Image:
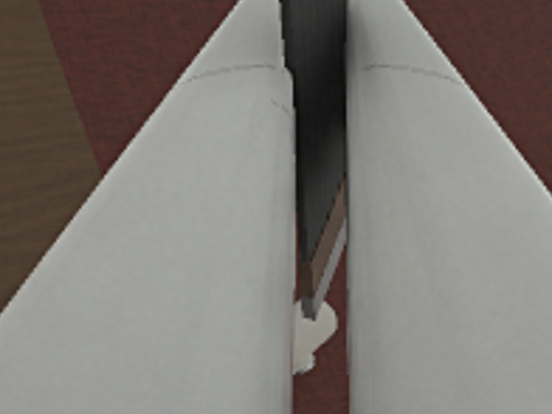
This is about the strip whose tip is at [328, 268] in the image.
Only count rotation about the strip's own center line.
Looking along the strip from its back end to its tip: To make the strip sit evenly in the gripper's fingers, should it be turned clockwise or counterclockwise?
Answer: counterclockwise
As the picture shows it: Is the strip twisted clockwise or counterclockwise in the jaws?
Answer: clockwise
